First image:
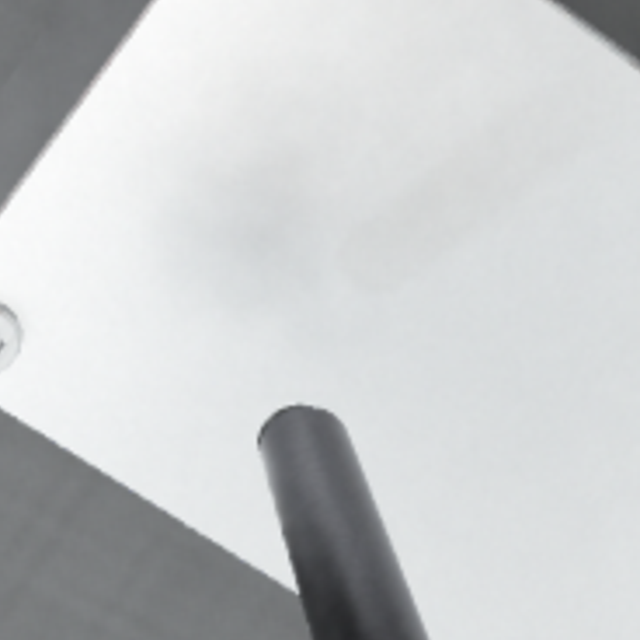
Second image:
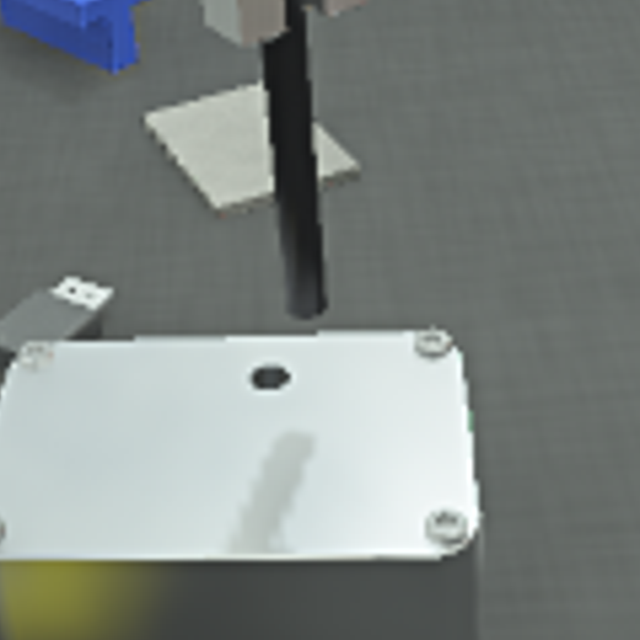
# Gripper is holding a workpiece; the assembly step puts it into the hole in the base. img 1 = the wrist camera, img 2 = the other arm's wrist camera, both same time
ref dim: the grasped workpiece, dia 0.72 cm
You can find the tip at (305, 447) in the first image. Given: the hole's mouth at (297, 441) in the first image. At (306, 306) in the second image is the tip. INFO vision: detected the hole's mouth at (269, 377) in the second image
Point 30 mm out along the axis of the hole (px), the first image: (358, 625)
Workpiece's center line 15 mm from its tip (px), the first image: (338, 546)
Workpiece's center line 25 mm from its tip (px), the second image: (295, 183)
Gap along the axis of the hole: 20.7 mm
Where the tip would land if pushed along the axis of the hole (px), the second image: (314, 399)
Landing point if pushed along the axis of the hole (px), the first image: (268, 340)

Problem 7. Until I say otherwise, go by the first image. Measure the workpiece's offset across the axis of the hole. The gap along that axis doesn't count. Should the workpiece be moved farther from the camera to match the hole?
Yes

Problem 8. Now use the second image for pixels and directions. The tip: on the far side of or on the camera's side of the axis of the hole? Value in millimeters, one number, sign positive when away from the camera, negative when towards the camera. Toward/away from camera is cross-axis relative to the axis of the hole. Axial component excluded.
-7.3

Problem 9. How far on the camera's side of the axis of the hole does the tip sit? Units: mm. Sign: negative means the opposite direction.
7.3
